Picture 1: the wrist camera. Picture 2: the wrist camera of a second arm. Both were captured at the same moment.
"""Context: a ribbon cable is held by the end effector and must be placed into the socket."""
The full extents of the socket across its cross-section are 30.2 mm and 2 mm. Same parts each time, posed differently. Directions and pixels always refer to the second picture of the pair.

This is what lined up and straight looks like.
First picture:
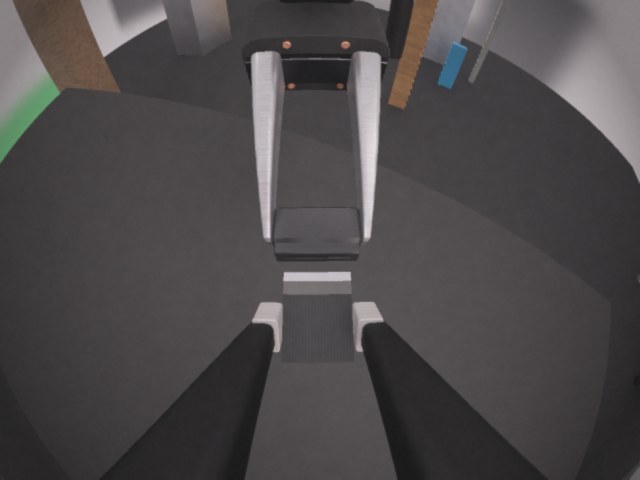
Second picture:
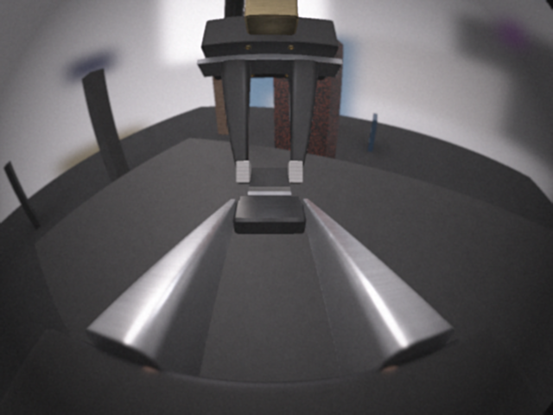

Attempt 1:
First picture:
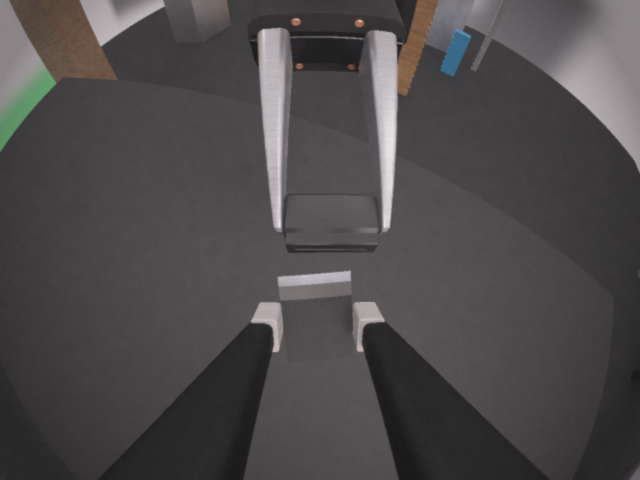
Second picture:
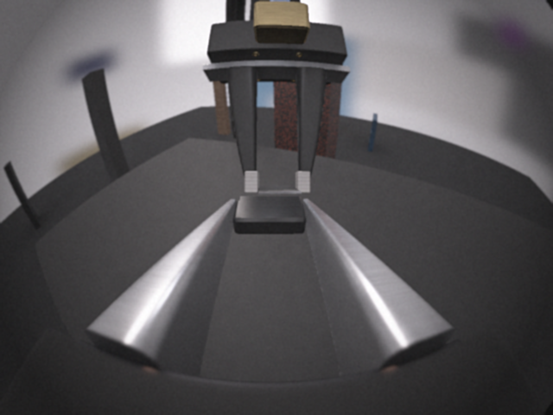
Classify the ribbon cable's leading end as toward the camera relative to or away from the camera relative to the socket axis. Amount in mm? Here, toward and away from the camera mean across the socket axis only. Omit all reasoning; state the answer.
0.6 mm away
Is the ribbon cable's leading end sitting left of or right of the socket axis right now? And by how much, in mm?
7.6 mm right
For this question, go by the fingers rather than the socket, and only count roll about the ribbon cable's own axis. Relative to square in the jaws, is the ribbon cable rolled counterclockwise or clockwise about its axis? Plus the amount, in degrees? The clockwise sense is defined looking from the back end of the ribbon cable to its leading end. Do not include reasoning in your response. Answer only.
1 degree clockwise
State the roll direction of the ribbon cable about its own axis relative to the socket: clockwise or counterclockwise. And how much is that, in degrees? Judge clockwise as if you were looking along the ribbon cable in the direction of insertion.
0 degrees
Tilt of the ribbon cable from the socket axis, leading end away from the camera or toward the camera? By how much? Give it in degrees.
26 degrees toward
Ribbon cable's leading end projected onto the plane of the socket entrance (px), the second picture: (281, 202)
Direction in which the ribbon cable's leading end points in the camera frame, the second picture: [0.08, 0.22, -0.97]
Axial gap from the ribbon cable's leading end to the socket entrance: 10.8 mm

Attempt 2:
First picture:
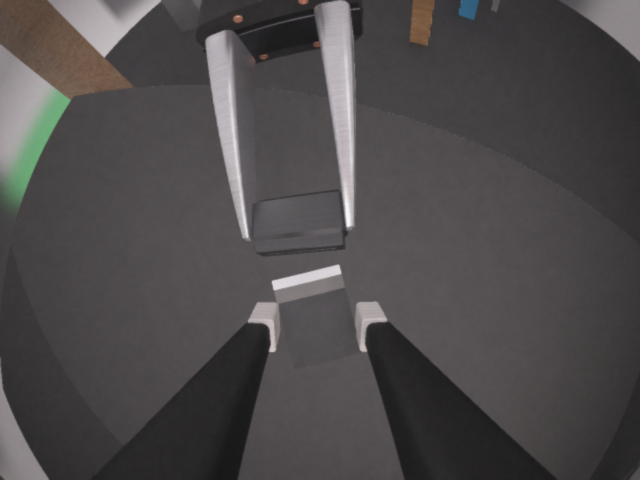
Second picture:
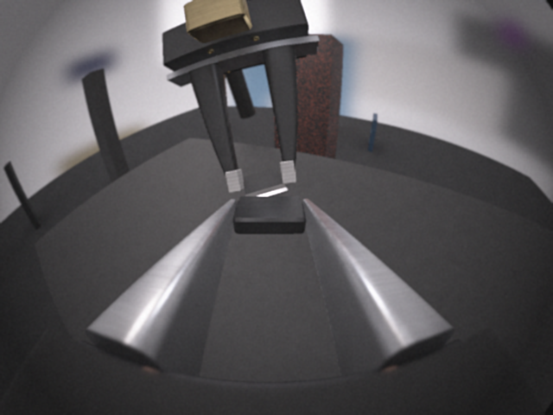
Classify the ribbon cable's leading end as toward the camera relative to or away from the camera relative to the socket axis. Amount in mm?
2.4 mm away
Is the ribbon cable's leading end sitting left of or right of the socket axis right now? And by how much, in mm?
1.4 mm left
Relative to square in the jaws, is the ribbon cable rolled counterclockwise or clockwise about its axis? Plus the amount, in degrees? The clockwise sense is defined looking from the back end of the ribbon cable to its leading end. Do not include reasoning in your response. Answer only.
0 degrees
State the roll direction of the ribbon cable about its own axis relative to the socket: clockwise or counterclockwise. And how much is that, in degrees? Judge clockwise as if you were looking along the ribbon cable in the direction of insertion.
12 degrees clockwise
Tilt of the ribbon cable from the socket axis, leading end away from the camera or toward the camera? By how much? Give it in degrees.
4 degrees toward
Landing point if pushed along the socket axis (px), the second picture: (267, 205)
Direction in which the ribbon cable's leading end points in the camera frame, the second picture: [0.20, 0.56, -0.81]
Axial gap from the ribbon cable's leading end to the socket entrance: 9.2 mm
